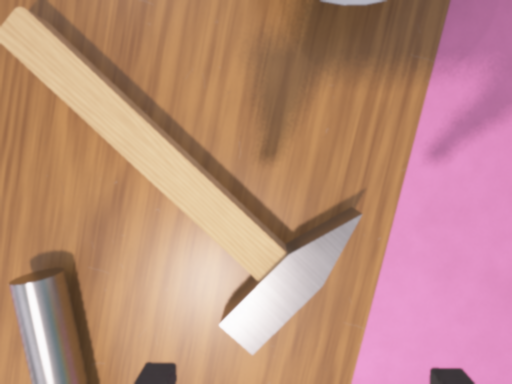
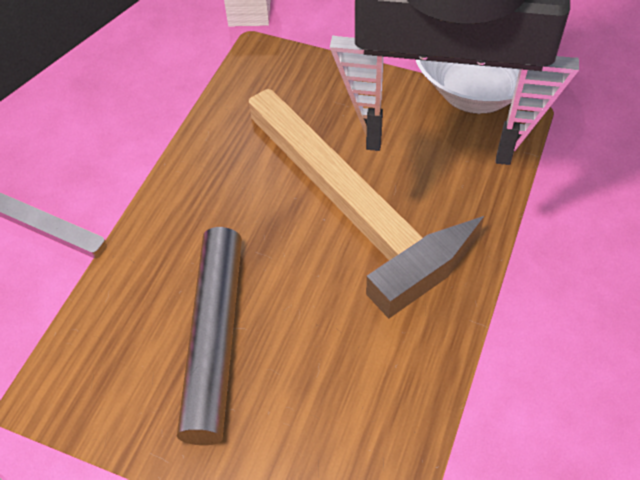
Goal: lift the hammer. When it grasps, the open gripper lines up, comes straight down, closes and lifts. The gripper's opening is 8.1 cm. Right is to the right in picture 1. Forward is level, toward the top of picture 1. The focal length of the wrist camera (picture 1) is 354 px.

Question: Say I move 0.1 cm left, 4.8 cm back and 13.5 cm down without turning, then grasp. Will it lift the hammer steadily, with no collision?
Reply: No

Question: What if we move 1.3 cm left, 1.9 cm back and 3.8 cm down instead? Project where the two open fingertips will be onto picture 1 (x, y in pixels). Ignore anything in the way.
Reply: [170, 358] and [355, 361]

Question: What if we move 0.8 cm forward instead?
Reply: [176, 349] and [430, 354]

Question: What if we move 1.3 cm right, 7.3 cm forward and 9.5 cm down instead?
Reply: [240, 149] and [384, 148]

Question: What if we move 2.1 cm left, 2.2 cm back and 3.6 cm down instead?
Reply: [151, 368] and [338, 372]

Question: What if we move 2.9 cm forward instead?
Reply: [174, 286] and [434, 289]

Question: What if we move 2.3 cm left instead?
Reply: [107, 370] and [354, 375]
